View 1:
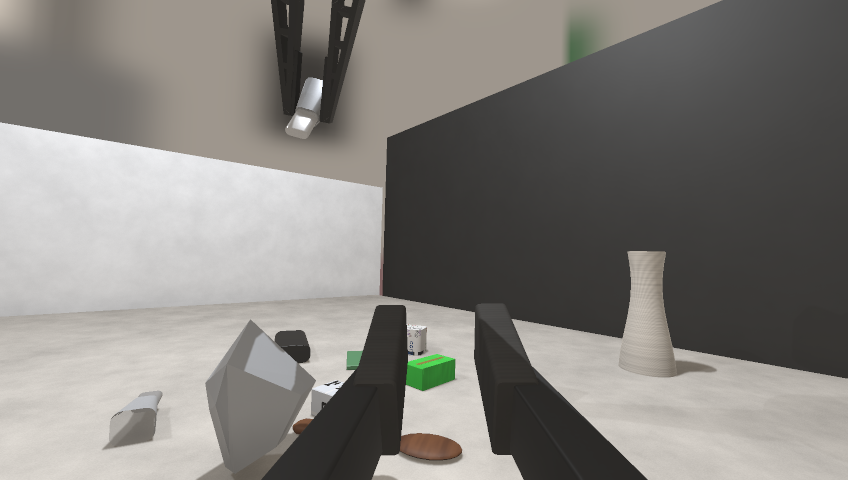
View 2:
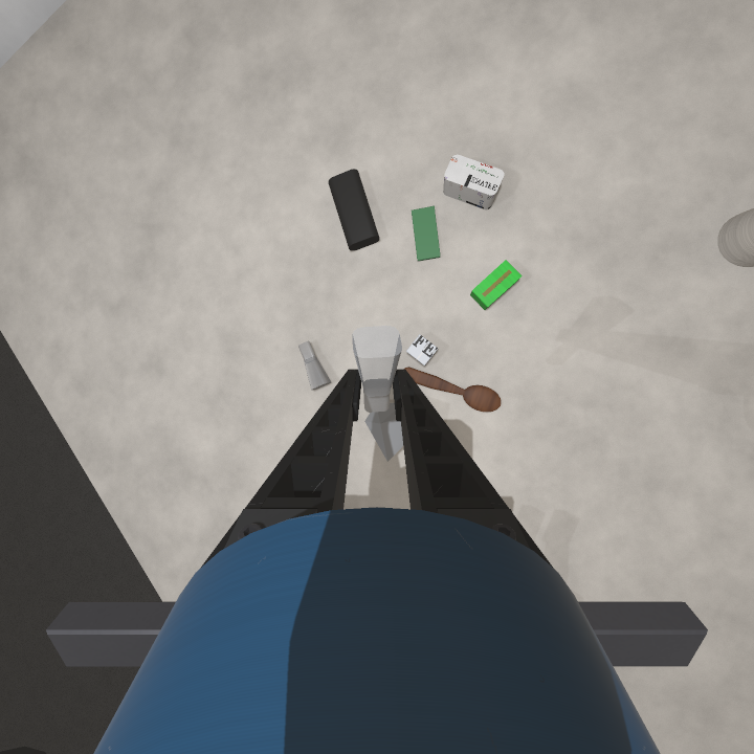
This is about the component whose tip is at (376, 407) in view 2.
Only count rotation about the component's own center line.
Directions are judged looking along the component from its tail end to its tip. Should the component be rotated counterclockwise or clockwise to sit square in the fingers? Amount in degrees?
5.2° clockwise
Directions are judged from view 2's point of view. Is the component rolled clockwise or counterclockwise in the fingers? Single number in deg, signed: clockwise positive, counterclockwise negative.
-5.2
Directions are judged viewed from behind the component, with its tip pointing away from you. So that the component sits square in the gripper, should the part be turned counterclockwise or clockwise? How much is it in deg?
5.2° clockwise
